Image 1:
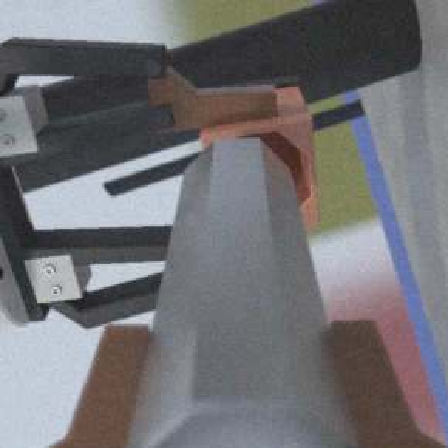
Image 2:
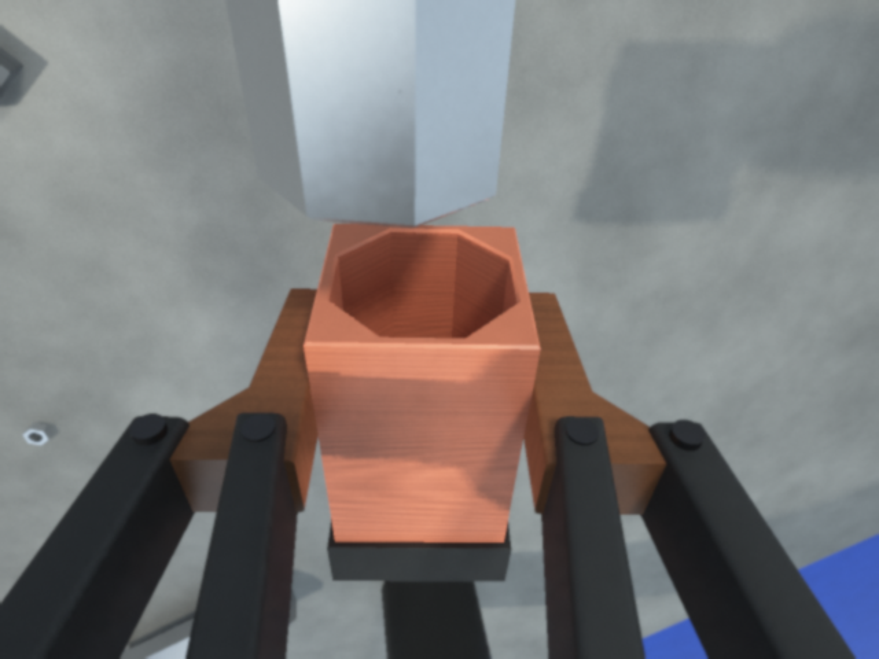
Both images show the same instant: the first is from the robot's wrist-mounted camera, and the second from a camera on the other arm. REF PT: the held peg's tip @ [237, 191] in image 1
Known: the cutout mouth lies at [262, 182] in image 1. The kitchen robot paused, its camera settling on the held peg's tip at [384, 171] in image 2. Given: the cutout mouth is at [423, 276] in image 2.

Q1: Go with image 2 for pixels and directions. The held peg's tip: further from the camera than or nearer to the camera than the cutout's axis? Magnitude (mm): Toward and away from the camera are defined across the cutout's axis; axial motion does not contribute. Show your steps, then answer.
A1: Image 2: tip at [384, 171], cutout at [423, 276]
Image 1: tip at [237, 191], cutout at [262, 182]
Let g be the gap along the axis, d the offset away from image 2's camera, and s the offset to the right in image 2
s ≈ -5.8 mm
In image 2 it looks 14.1 mm out along the axis: 0.82 g + 0.58 d + 0.02 s = 14.1
In image 1 it looks -7.5 mm across the axis (right is positive): 1.0 d + 0.03 s = -7.5
Solving: g = 22.5 mm, d = -7.3 mm
=> nearer, 7.3 mm
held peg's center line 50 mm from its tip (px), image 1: [239, 261]
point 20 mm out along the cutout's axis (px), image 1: [265, 203]
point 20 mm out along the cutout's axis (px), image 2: [425, 165]
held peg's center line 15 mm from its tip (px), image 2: [380, 52]
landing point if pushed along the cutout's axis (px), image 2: [388, 303]
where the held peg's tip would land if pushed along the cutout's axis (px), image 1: [237, 168]
